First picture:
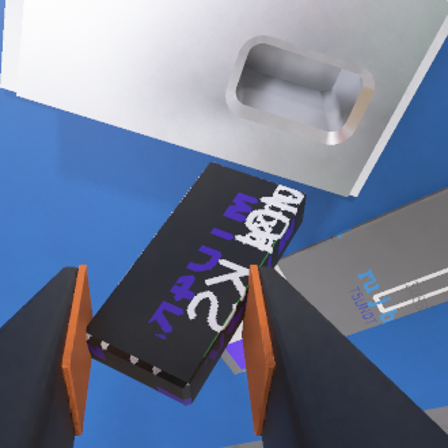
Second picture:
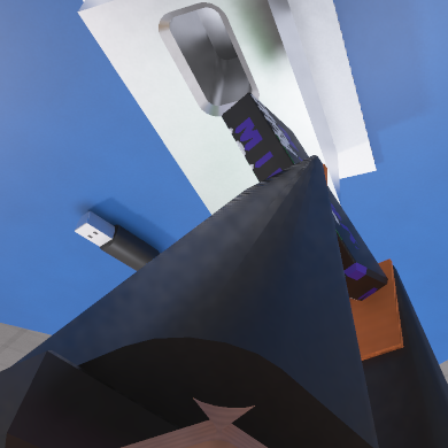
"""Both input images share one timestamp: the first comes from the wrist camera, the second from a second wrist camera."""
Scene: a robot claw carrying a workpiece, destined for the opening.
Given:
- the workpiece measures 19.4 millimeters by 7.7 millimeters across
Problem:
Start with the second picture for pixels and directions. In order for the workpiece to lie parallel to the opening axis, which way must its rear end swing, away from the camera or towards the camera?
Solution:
towards
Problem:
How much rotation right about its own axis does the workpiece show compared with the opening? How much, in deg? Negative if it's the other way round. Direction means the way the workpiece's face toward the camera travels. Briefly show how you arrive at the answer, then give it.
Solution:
Across its tip, its midline runs from (246, 132) to (269, 112)
Matched to the opening, that would run from (245, 130) to (271, 114)
So it's rolled about 15° left
So: -15
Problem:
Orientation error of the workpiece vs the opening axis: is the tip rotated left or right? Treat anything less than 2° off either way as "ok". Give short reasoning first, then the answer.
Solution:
Tip at (258, 122)
30 mm back along its center line: (324, 230)
If it were straight, that would be at (248, 224)
The difference has a component of 79.2 px right
At about 5.36 px/mm, that's 79.2 / 5.36 = 14.8 mm
Its rear end leans asin(14.8 / 30) = 30° that way, so its tip points left
So: left
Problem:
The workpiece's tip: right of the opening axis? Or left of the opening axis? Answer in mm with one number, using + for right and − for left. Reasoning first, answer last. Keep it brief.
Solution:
Tip at (258, 122), opening at (212, 64)
Gap along the axis ≈ 22.1 mm
Pushed straight in, it lands at (263, 68)
Its miss has a component of 51.5 px right
Scale that way ≈ 4.23 px/mm
Offset = 51.5 / 4.23 = 12.2 mm
So: 12.2
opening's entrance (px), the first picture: (298, 93)
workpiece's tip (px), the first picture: (257, 189)
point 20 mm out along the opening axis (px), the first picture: (304, 134)
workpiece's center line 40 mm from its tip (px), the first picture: (145, 355)
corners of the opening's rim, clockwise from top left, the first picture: (252, 42), (369, 80), (340, 139), (231, 104)
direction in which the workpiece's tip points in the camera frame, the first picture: [0.51, -0.76, 0.41]
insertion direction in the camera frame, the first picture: [0.12, -0.67, 0.74]
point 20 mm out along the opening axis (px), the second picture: (201, 113)
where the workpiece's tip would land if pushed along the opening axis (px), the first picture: (258, 139)
